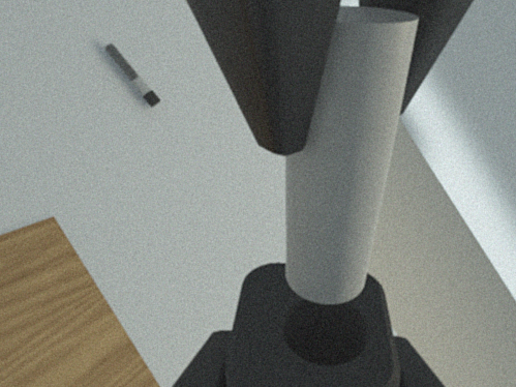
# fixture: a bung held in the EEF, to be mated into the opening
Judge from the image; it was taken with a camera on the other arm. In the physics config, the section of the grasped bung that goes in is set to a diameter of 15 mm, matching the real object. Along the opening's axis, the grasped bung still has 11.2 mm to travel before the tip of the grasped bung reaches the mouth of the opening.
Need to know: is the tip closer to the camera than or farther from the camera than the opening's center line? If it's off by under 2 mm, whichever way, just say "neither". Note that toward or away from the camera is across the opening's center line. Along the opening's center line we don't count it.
neither
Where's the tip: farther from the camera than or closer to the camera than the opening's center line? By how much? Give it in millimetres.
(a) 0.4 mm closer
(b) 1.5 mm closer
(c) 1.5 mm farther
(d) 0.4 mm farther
c
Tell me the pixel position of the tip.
(325, 275)
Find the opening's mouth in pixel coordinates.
(324, 328)
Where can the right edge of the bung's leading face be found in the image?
(364, 280)
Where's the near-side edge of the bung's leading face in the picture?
(321, 303)
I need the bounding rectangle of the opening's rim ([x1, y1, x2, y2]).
[281, 296, 368, 365]
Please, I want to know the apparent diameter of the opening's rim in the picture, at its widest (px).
87
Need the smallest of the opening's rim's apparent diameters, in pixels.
68
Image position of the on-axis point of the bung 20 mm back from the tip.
(335, 171)
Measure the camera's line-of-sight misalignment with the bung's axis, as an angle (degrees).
49
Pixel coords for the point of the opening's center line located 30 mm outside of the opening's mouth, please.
(340, 184)
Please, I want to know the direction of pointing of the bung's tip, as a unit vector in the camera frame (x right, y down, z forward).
[-0.03, 0.87, 0.50]
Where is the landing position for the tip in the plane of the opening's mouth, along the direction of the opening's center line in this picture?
(320, 320)
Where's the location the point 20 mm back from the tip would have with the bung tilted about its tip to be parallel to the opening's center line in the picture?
(335, 171)
